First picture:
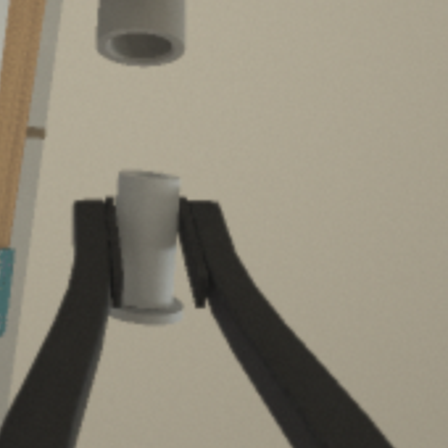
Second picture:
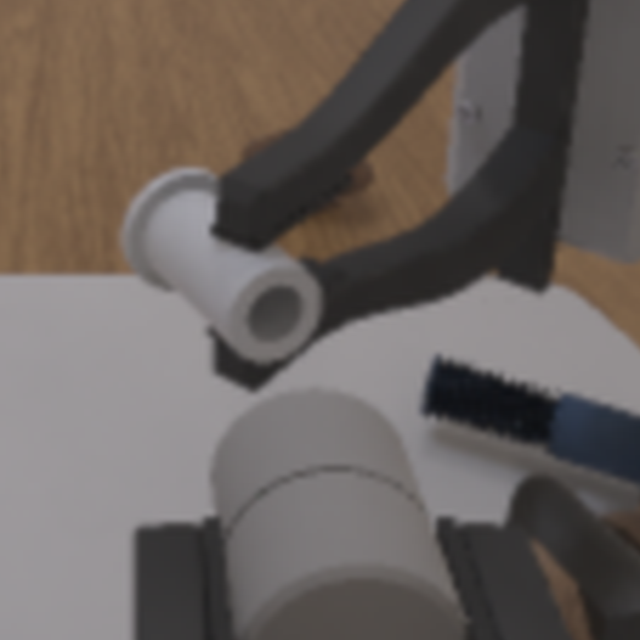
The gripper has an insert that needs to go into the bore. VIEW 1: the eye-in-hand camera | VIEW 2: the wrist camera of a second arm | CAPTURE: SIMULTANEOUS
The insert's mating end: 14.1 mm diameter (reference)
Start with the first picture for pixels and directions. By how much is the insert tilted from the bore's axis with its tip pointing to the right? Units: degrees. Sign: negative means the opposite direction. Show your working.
Tip at [149, 175]
20 mm back along its center line: [142, 267]
If it were straight, that would be at [147, 269]
The difference has a component of 4.1 px to the left
At about 4.63 px/mm, that's 4.1 / 4.63 = 0.9 mm
Its tail end leans asin(0.9 / 20) = 3° that way, so its tip points to the right
Answer: 3

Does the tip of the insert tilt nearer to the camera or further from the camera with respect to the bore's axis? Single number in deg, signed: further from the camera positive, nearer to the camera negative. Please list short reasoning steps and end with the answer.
If it were straight, the insert would be seen about 75° from end-on
It's seen about 97° from end-on
Its tail end leans 97 - 75 = 22° further from the camera, so its tip points nearer to the camera
Answer: -22

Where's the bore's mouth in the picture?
[140, 48]

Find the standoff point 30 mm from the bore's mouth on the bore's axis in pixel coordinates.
[135, 167]

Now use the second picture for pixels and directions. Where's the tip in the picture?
[275, 314]

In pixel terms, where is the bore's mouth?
[308, 474]

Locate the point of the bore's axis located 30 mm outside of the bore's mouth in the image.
[276, 339]

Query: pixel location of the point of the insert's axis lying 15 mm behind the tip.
[223, 266]

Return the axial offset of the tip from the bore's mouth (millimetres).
31.4

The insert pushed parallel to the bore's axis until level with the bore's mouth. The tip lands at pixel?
[309, 450]

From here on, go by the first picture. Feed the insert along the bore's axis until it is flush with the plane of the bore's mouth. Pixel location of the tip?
[152, 49]
